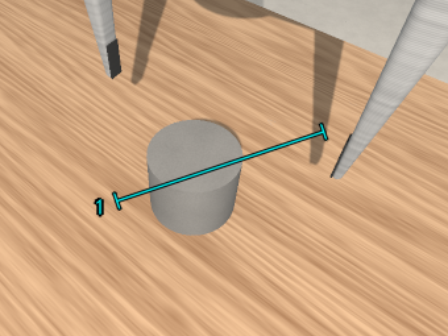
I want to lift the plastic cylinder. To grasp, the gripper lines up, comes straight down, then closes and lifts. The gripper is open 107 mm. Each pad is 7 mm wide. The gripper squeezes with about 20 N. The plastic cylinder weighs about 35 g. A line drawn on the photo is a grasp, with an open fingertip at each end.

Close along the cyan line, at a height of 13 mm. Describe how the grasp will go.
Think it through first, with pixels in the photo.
Open fingertips: [116, 201] and [323, 131]
Way in: clear.
The fingers overlap it by 19 mm from their tips.
Width at the pads: 38 mm
Once gripped, the pads press on it head-on.
Weight: about 35 g
Center of mass: [193, 177], 3 mm horizontally from the middle of where it's gripped
The pads can hold that.
Answer: It's held firmly, and lifts cleanly.
